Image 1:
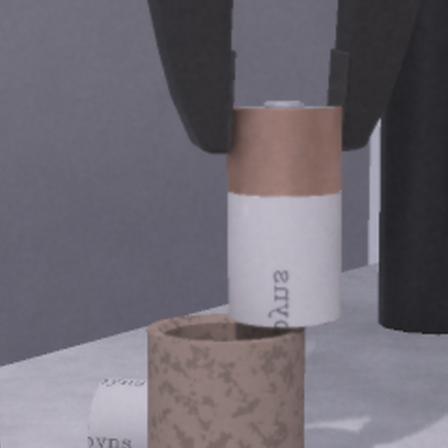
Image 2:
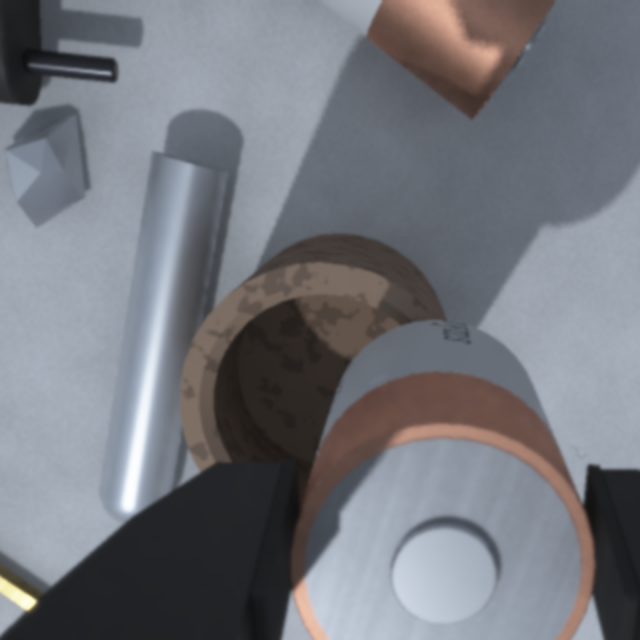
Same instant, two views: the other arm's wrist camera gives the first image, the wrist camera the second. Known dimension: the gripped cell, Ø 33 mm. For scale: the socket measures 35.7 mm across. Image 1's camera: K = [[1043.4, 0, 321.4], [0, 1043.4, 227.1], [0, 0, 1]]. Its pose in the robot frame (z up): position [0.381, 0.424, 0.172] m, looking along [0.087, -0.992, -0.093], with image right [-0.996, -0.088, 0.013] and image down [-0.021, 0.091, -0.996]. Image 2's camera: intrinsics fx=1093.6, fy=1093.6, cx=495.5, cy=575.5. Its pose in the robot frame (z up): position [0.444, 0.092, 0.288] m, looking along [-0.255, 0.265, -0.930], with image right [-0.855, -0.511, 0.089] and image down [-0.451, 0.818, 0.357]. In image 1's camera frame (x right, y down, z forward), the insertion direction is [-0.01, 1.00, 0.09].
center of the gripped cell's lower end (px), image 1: (284, 315)
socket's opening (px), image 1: (226, 327)
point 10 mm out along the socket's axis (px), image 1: (226, 293)
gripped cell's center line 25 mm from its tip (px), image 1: (284, 231)
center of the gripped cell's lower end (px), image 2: (436, 424)
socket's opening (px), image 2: (326, 410)
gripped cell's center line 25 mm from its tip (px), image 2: (439, 471)
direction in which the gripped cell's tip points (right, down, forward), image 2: [-0.06, -0.39, 0.92]
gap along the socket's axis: 2.6 mm
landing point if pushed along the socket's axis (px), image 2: (436, 420)
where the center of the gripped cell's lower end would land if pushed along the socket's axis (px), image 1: (284, 324)
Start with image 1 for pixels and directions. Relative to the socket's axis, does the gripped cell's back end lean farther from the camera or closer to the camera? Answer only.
closer
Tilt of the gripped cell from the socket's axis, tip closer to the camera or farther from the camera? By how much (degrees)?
2 deg farther
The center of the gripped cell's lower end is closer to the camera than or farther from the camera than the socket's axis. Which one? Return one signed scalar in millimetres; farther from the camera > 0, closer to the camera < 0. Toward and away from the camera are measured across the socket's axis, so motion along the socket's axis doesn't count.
+4.8
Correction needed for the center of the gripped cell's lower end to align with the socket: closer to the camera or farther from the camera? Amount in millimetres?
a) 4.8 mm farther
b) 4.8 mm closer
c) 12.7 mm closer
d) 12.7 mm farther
b
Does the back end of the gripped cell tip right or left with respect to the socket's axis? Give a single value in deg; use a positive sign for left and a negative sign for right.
+1
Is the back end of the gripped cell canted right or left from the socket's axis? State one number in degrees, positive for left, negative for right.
+1
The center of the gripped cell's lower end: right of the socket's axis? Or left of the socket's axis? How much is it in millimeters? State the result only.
16.9 mm right
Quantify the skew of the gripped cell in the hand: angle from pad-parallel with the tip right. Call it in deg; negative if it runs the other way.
0
